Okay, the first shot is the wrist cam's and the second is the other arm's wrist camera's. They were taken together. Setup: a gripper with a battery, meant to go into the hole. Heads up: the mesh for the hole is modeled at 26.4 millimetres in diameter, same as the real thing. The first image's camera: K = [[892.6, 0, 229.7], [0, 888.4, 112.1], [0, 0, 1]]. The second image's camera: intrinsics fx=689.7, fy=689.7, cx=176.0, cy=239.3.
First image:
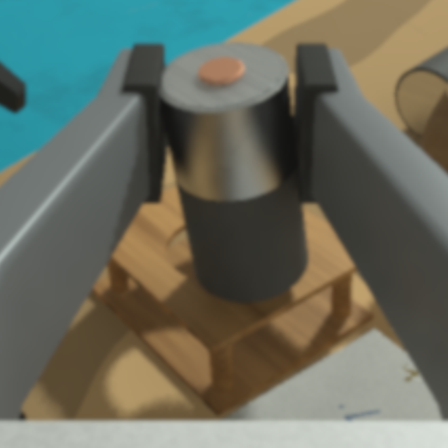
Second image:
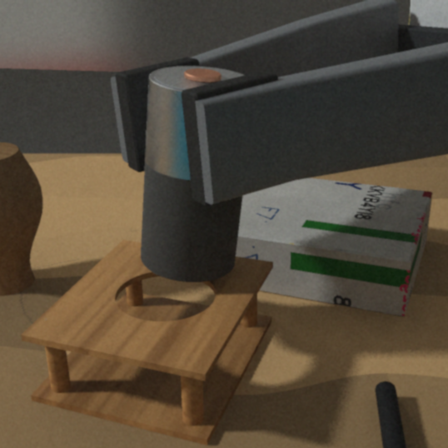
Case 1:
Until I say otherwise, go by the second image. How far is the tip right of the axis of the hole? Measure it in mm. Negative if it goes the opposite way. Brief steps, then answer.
Tip at [187, 258], hole at [165, 294]
Gap along the axis ≈ 4.0 mm
Pushed straight in, it lands at [188, 271]
Its miss has a component of 23.9 px right
Scale that way ≈ 3.71 px/mm
Offset = 23.9 / 3.71 = 6.4 mm
So: 6.4
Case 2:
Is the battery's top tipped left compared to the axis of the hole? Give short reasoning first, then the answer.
Tip at [187, 258]
50 mm back along its center line: [202, 78]
If it were straight, that would be at [180, 76]
The difference has a component of 21.7 px right
At about 4.12 px/mm, that's 21.7 / 4.12 = 5.3 mm
Its top leans asin(5.3 / 50) = 6° that way, so its tip points left
So: No
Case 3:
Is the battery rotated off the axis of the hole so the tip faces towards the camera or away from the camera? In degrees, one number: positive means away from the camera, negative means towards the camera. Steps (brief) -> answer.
Tip at [187, 258]
50 mm back along its center line: [202, 78]
If it were straight, that would be at [180, 76]
The difference has a component of 1.5 px towards the camera
At about 0.93 px/mm, that's 1.5 / 0.93 = 1.6 mm
Its top leans asin(1.6 / 50) = 2° that way, so its tip points away from the camera
So: 2
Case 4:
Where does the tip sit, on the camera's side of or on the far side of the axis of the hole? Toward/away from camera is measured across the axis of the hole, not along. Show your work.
The second image: tip at [187, 258], hole at [165, 294]
The first image: tip at [251, 262], hole at [220, 246]
Let g be the gap along the axis, d the offset away from the second image's camera, and s the offset to the right in the second image
s ≈ 6.4 mm
In the second image it looks 9.3 mm out along the axis: 0.86 g + 0.5 d - 0.01 s = 9.3
In the first image it looks 6.7 mm across the axis (right is positive): 0.85 d - 0.53 s = 6.7
Solving: g = 4.0 mm, d = 11.9 mm
So: Far side
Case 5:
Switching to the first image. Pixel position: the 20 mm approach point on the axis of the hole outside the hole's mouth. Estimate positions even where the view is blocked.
[215, 176]
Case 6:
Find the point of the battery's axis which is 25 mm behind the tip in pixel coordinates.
[237, 174]
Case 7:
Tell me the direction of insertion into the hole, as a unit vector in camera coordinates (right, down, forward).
[0.05, 0.87, 0.48]
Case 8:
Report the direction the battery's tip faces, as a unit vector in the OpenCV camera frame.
[0.13, 0.83, 0.55]
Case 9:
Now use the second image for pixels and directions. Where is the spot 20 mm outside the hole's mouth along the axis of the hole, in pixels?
[161, 224]
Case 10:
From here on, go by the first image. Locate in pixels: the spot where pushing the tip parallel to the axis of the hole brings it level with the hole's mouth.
[251, 275]
